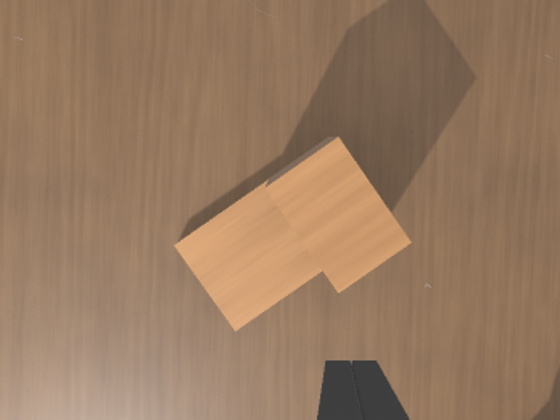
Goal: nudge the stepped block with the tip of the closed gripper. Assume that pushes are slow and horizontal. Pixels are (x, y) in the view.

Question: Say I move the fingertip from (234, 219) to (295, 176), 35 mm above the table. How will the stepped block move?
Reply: It slides, and turns clockwise by about 20° (seen from above).
